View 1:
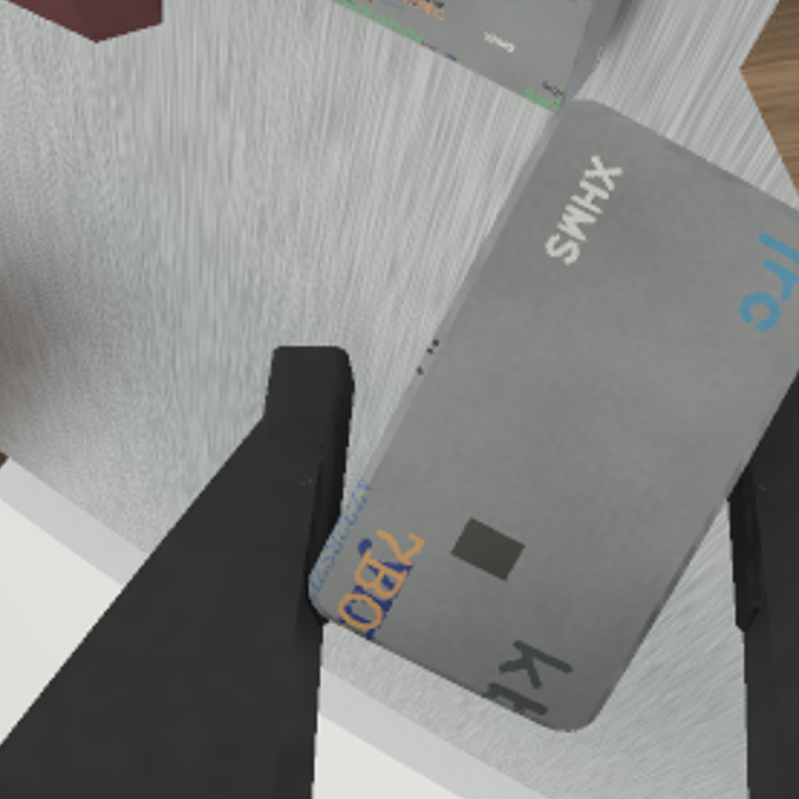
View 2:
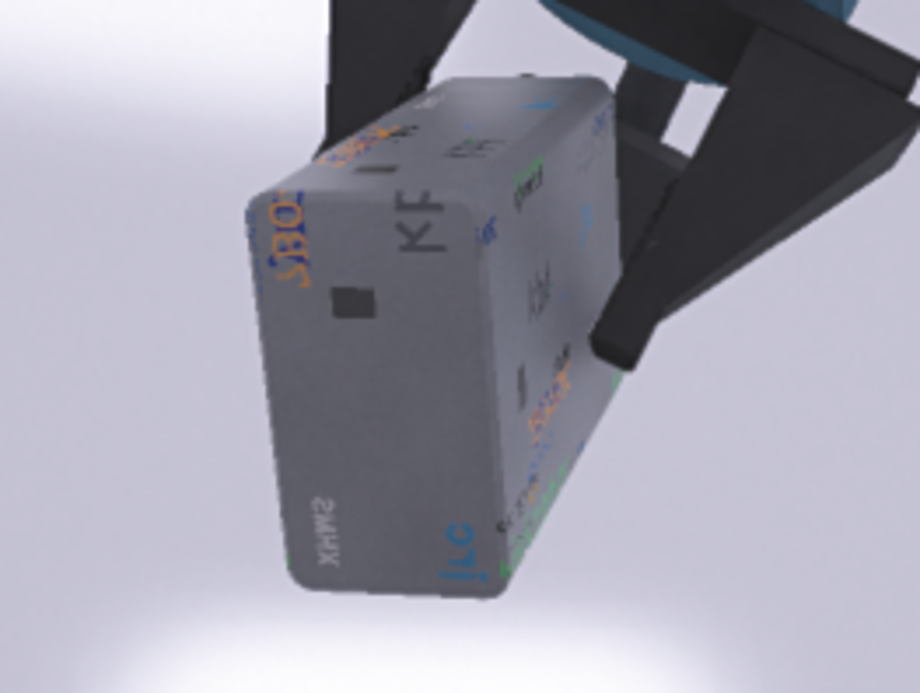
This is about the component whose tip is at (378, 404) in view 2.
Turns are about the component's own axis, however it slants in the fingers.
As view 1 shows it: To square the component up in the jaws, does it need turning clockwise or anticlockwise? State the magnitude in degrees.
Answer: 27 degrees anticlockwise
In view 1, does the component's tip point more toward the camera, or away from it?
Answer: away
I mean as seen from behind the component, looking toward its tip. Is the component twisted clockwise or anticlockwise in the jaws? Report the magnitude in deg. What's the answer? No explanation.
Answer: 27 degrees clockwise
